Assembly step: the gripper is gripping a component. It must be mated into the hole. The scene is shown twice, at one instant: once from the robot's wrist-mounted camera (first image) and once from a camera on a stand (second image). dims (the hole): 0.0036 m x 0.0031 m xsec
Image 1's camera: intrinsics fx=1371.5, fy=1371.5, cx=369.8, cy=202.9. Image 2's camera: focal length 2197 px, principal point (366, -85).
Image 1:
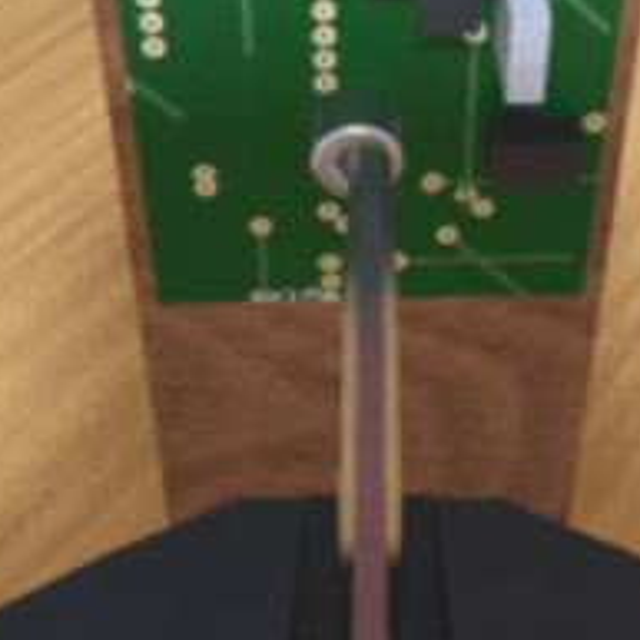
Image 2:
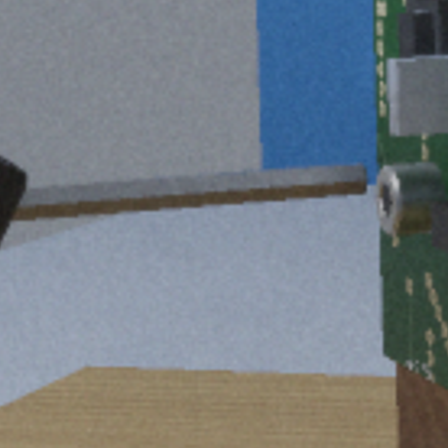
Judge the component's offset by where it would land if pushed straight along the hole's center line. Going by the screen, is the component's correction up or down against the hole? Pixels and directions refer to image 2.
The correction is down on the screen.
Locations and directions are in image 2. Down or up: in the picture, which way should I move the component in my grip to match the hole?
down
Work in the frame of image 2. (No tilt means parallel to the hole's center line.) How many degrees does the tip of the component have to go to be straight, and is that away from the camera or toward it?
2°, away from the camera
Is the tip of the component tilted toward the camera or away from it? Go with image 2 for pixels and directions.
toward
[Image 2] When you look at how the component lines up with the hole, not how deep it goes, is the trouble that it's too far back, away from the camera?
No
